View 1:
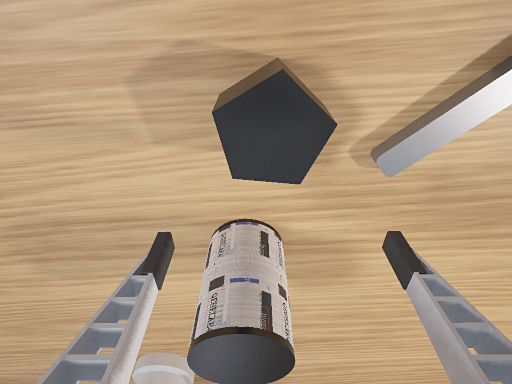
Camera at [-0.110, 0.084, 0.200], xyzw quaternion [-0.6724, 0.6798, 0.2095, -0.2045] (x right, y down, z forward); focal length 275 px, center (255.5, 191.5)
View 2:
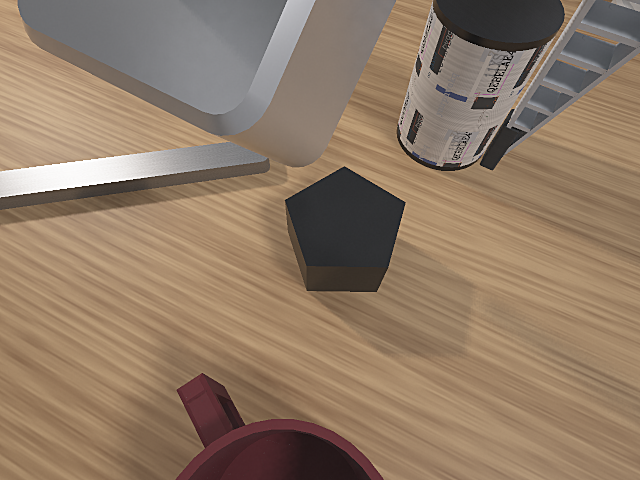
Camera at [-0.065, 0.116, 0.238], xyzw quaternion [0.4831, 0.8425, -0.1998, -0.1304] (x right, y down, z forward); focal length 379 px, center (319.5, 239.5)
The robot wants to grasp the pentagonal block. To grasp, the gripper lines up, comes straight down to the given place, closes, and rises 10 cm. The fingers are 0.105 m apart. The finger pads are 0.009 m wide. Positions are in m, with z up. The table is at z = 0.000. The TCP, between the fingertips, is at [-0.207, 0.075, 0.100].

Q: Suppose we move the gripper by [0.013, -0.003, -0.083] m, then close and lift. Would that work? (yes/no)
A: yes
